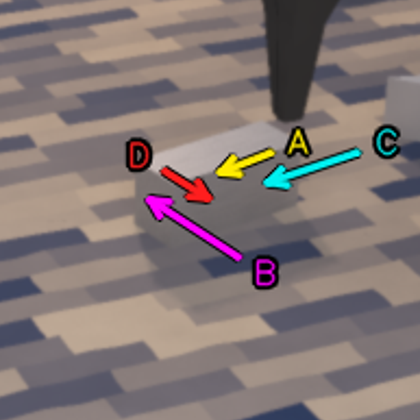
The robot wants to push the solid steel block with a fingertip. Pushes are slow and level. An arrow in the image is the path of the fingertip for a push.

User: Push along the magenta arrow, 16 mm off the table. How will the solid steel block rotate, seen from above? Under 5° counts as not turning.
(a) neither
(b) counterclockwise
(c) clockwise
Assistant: c
